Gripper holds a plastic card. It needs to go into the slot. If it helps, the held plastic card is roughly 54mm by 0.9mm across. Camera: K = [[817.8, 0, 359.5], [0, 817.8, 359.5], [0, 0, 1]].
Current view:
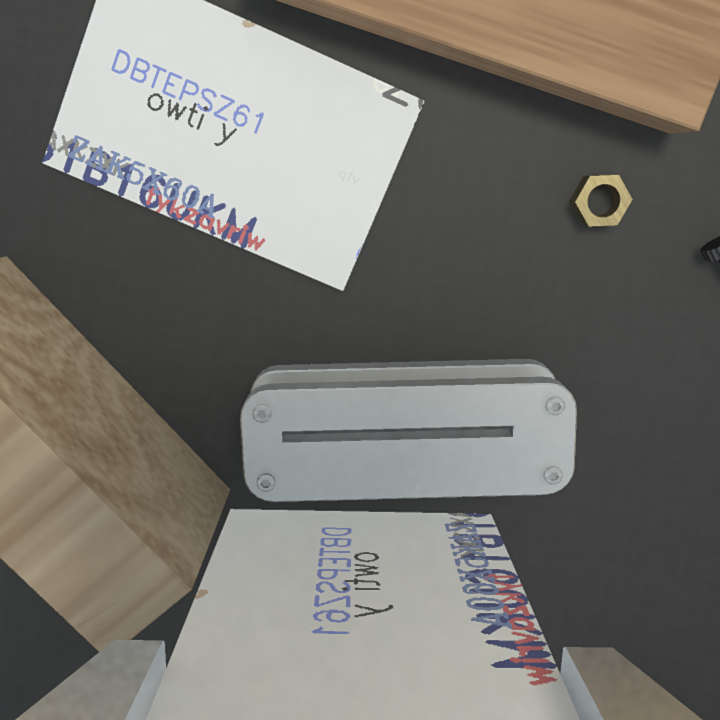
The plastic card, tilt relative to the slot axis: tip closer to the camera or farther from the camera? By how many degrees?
2° farther

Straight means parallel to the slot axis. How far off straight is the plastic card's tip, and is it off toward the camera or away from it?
2°, away from the camera

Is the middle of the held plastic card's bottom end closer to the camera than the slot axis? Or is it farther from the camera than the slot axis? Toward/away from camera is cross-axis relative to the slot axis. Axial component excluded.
farther

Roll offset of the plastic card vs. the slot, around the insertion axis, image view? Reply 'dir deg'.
cw 3

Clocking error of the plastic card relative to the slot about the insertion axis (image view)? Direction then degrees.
CW 3 deg

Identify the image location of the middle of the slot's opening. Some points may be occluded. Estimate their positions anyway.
(397, 434)

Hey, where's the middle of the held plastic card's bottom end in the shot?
(360, 513)

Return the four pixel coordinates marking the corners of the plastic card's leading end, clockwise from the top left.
(237, 508), (484, 513), (483, 517), (237, 513)

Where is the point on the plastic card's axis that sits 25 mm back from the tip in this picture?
(361, 566)

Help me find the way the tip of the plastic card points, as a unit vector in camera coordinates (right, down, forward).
[-0.01, -0.19, 0.98]

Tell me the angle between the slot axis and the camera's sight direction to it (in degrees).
19

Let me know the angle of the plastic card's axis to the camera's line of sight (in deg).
22

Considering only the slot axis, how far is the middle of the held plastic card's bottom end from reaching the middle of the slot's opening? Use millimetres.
30 mm

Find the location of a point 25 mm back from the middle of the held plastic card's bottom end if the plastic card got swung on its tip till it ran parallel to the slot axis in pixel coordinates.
(361, 571)

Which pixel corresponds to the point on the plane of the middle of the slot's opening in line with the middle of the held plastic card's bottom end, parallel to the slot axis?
(360, 461)
